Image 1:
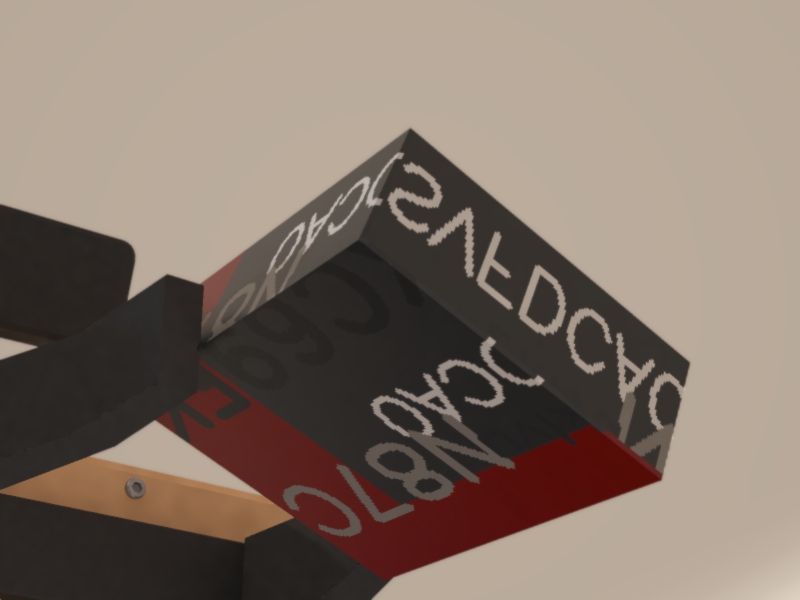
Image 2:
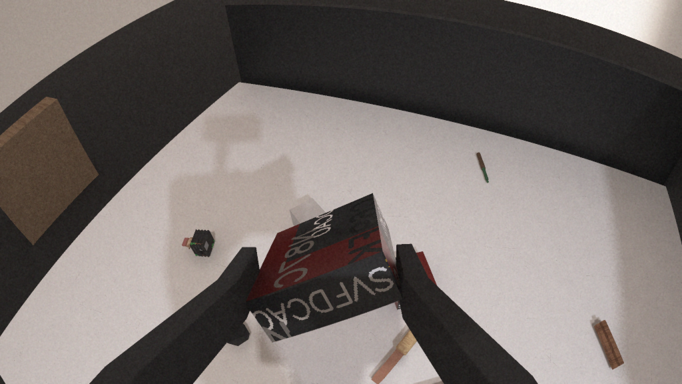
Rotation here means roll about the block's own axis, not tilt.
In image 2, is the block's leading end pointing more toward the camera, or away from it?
Away

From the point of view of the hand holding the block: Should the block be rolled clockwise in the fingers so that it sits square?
Yes

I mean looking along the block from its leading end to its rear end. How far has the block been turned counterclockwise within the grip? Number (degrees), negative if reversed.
-22.2

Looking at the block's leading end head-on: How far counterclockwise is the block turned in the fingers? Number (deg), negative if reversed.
-22.2
